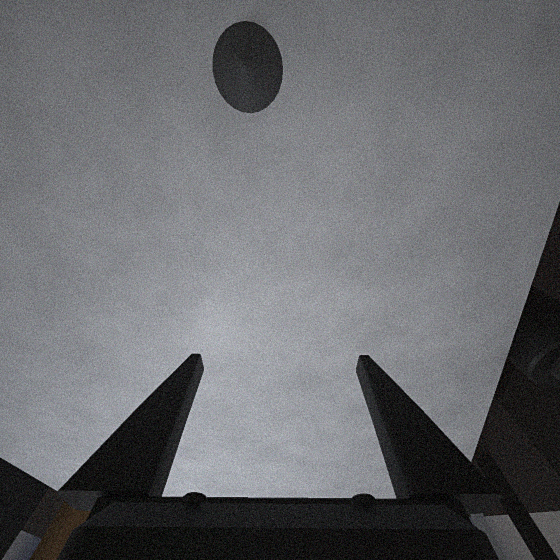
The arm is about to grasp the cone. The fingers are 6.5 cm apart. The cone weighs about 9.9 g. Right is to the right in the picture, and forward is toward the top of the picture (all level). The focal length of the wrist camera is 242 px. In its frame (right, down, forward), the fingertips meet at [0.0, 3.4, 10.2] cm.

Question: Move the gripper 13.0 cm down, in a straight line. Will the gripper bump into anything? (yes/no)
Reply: no

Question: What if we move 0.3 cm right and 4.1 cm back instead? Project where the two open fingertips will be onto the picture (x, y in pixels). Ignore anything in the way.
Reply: [222, 417] and [351, 418]

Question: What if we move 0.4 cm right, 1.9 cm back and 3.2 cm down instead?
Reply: [230, 339] and [343, 340]

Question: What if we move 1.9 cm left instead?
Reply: [156, 361] and [311, 362]
